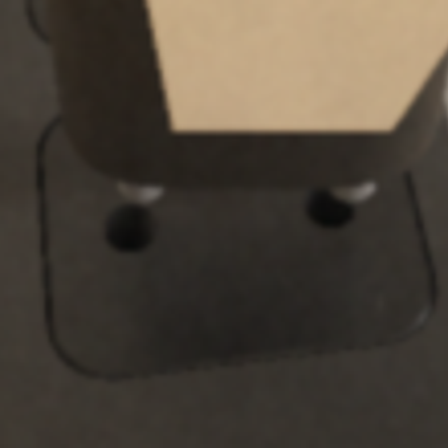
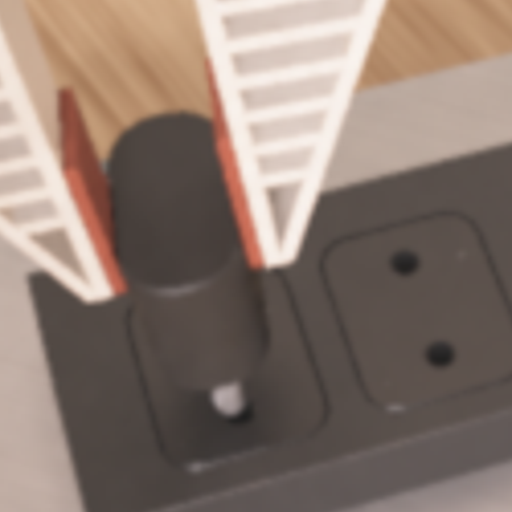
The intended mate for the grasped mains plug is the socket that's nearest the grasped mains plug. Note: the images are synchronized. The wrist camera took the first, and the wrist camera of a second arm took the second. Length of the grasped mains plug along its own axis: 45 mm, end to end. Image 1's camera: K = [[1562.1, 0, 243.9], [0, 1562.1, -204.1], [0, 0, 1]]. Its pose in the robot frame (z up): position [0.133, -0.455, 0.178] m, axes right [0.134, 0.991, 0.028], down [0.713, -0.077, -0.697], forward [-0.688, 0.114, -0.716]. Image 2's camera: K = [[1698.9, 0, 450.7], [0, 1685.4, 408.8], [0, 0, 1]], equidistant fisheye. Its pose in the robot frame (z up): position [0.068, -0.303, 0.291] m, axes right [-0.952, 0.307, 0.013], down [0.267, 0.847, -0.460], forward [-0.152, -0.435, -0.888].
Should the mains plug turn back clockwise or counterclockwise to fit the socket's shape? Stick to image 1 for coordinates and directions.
counterclockwise

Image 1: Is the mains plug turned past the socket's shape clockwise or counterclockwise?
clockwise
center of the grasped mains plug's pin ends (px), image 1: (246, 181)
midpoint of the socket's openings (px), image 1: (230, 216)
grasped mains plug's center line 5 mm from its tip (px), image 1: (247, 155)
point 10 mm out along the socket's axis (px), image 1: (233, 159)
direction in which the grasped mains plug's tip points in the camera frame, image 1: [-0.02, 0.65, 0.76]
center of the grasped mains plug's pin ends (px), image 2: (224, 352)
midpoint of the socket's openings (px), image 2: (225, 363)
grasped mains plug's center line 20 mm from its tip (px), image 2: (202, 289)
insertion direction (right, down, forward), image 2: [-0.01, 0.46, 0.89]
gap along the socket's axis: 5.7 mm
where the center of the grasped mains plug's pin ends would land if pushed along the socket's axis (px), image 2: (227, 369)
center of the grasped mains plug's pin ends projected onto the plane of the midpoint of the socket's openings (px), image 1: (244, 213)

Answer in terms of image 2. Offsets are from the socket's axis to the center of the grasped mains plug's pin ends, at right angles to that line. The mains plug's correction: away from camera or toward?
Away from the camera.

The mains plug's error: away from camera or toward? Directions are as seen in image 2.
Toward the camera.

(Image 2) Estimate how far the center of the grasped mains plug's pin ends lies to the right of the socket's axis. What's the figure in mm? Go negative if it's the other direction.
0.2
